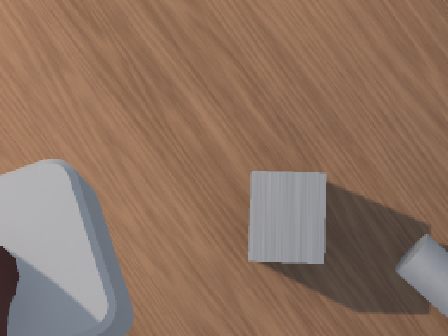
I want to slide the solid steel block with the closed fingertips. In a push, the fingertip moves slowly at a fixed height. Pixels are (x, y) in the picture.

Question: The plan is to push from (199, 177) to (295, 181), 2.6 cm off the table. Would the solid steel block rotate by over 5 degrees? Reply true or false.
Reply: true
